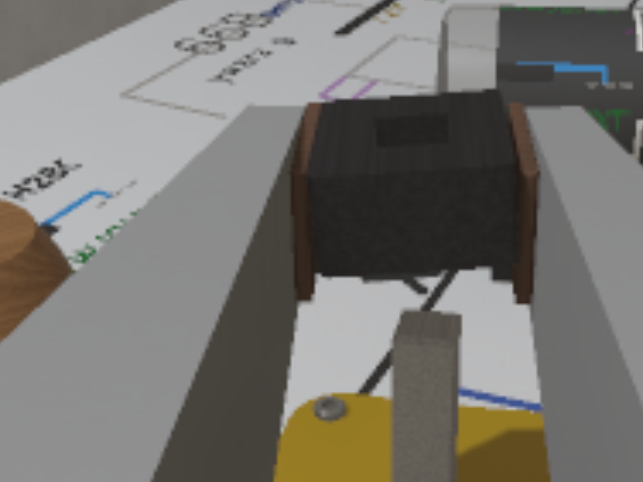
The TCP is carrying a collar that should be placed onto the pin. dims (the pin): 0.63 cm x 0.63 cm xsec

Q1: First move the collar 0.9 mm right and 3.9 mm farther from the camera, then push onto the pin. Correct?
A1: Not yet. Swing the collar's top 5° right, pivoting on its leading end. Roll it 10° clockwise, as seen from its top. Then make that move, and slide it straight on.
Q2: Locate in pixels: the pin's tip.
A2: [427, 323]
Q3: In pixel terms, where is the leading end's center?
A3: [418, 227]
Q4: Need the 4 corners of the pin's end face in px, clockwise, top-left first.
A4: [407, 308], [454, 313], [447, 339], [398, 334]
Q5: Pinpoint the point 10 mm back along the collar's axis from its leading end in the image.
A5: [410, 132]
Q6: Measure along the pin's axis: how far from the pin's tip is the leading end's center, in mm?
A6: 13.9 mm
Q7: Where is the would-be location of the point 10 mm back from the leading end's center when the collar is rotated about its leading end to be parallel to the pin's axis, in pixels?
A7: [419, 132]
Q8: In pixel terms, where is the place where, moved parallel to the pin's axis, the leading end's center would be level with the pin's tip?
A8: [417, 344]
